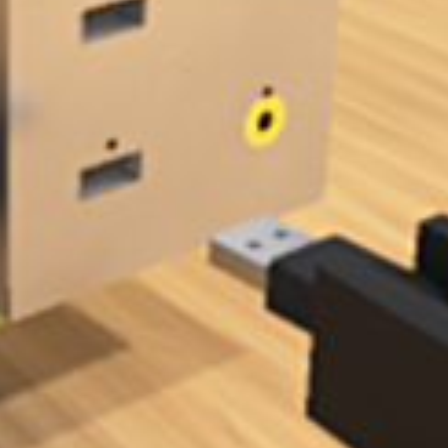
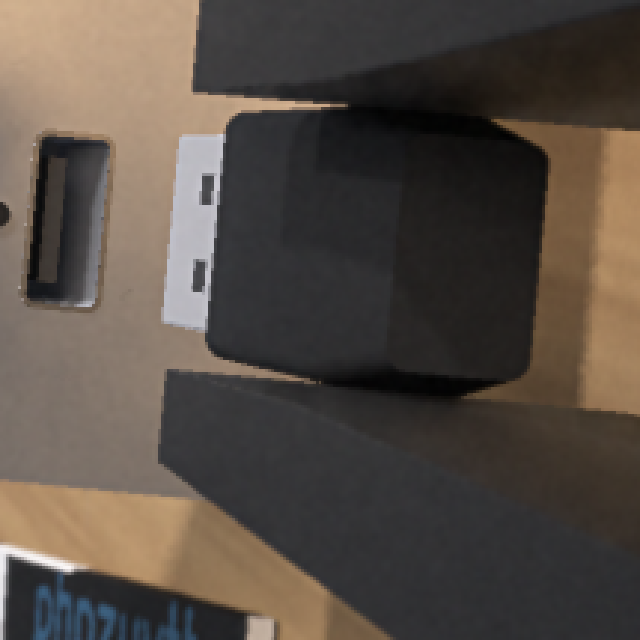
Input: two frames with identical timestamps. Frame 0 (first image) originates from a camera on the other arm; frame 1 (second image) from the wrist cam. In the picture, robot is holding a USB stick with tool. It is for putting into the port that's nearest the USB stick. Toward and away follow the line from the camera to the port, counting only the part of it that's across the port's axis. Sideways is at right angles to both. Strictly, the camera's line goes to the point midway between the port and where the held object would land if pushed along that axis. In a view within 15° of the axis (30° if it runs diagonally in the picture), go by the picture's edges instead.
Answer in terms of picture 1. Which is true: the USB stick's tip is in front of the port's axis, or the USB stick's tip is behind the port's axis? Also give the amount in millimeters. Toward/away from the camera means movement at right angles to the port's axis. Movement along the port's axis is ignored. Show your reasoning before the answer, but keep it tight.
Picture 1: tip at [237, 238], port at [110, 175]
Picture 2: tip at [205, 232], port at [67, 221]
Let g be the gap along the axis, d the offset away from picture 1's camera, and s the offset downward in picture 1
s ≈ -0.3 mm
In picture 1 it looks 20.4 mm out along the axis: 0.74 g + 0.67 d = 20.4
In picture 2 it looks -0.1 mm across the axis (down is positive): -0.81 d + 0.59 s = -0.1
Solving: g = 27.7 mm, d = -0.1 mm
Final answer: In front, 0.1 mm
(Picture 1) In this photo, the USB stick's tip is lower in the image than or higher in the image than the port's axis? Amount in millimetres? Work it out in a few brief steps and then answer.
Tip at [237, 238], port at [110, 175]
Gap along the axis ≈ 27.6 mm
Pushed straight in, it lands at [111, 173]
Its miss has a component of 1.6 px toward the top of the picture
Scale that way ≈ 6.28 px/mm
Offset = 1.6 / 6.28 = 0.3 mm
Final answer: Higher, 0.3 mm
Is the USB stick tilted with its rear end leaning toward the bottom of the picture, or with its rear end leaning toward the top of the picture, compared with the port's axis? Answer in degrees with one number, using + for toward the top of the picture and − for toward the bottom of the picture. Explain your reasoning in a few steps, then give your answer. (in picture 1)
Tip at [237, 238]
10 mm back along its center line: [289, 265]
If it were straight, that would be at [289, 265]
The difference has a component of 0.1 px toward the bottom of the picture
At about 7.08 px/mm, that's 0.1 / 7.08 = 0.0 mm
Its rear end leans asin(0.0 / 10) = 0° that way
Final answer: 0
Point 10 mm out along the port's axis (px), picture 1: [154, 197]
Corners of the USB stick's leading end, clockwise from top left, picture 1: [207, 236], [267, 213], [266, 240], [206, 264]
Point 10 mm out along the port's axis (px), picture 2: [113, 225]
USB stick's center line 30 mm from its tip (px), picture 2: [442, 254]
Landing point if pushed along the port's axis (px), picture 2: [64, 219]
